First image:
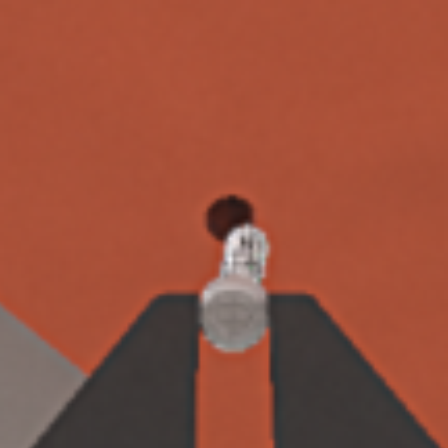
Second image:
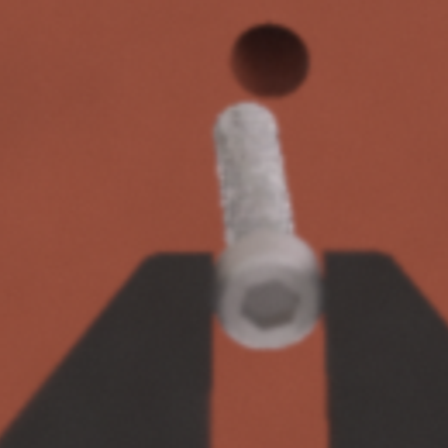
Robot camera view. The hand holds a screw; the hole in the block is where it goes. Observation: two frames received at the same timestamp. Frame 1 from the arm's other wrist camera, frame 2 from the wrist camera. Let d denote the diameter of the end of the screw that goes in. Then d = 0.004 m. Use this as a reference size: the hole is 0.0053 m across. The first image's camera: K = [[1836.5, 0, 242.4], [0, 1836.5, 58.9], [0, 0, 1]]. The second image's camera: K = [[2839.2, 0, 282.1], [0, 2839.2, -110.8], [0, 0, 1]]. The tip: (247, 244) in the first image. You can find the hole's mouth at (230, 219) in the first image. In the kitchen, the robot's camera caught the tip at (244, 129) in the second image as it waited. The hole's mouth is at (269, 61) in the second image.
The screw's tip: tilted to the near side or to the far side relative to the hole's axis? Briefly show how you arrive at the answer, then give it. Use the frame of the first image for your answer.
Tip at (247, 244)
20 mm back along its center line: (233, 316)
If it were straight, that would be at (262, 339)
The difference has a component of 25.3 px to the near side
At about 10.37 px/mm, that's 25.3 / 10.37 = 2.4 mm
Its back end leans asin(2.4 / 20) = 7° that way, so its tip points to the far side
Final answer: Far side
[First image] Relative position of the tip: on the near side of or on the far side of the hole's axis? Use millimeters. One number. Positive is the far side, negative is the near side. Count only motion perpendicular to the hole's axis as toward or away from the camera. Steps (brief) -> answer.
The first image: tip at (247, 244), hole at (230, 219)
The second image: tip at (244, 129), hole at (269, 61)
Let g be the gap along the axis, d the offset away from the first image's camera, and s the offset to the right in the first image
s ≈ 1.3 mm
In the first image it looks 2.6 mm out along the axis: 0.4 g + 0.92 d - 0.01 s = 2.6
In the second image it looks 4.5 mm out along the axis: 0.36 g - 0.9 d + 0.25 s = 4.5
Solving: g = 9.0 mm, d = -1.1 mm
Final answer: -1.1
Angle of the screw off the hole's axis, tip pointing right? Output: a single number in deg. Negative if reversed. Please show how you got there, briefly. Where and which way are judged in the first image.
Tip at (247, 244)
20 mm back along its center line: (233, 316)
If it were straight, that would be at (262, 339)
The difference has a component of 25.8 px left
At about 11.52 px/mm, that's 25.8 / 11.52 = 2.2 mm
Its back end leans asin(2.2 / 20) = 6° that way, so its tip points right
Final answer: 6
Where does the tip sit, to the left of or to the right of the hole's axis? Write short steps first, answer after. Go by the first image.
Tip at (247, 244), hole at (230, 219)
Gap along the axis ≈ 8.9 mm
Pushed straight in, it lands at (241, 208)
Its miss has a component of 12.3 px right
Scale that way ≈ 9.81 px/mm
Offset = 12.3 / 9.81 = 1.3 mm
Final answer: Right
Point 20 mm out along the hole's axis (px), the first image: (243, 306)
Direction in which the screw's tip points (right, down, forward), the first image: [0.06, -0.21, 0.97]
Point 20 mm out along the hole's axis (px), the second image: (252, 183)
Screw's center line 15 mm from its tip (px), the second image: (262, 253)
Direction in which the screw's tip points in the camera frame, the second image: [-0.08, -0.40, 0.91]
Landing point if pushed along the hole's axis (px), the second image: (253, 78)
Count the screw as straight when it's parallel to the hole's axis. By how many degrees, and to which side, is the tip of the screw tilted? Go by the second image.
8° to the left
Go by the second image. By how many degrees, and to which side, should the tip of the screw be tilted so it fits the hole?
8° to the right
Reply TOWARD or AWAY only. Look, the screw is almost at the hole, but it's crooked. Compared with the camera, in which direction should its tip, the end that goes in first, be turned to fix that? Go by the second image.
AWAY
